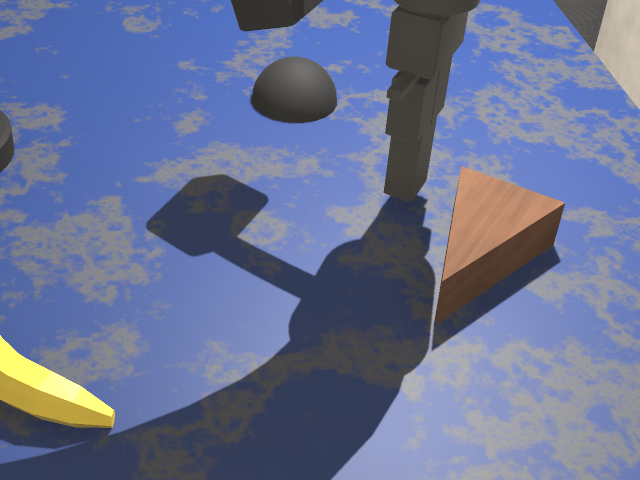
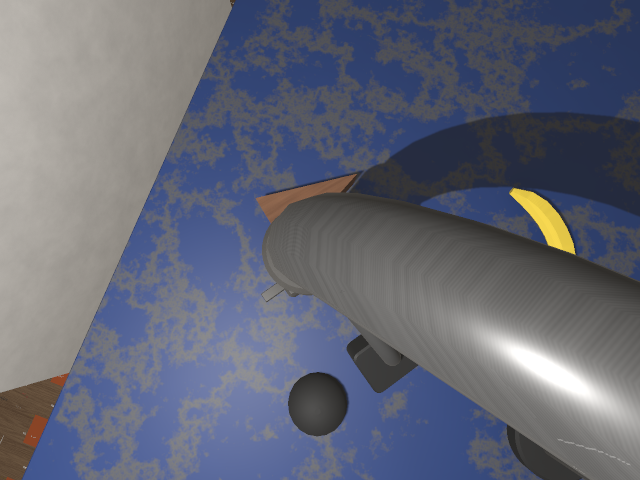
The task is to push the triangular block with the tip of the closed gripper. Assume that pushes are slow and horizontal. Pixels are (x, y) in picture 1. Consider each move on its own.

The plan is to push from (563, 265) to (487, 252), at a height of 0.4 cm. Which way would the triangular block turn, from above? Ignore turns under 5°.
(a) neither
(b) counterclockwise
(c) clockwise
b

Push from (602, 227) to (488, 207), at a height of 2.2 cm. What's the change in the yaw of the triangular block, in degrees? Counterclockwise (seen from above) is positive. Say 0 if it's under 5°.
30

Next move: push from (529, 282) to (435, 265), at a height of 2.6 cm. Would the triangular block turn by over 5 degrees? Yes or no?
Yes

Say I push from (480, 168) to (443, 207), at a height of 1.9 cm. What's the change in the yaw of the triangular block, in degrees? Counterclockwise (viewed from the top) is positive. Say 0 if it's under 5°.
33

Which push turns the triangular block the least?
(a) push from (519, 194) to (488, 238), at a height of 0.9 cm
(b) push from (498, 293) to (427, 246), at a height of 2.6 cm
(a)
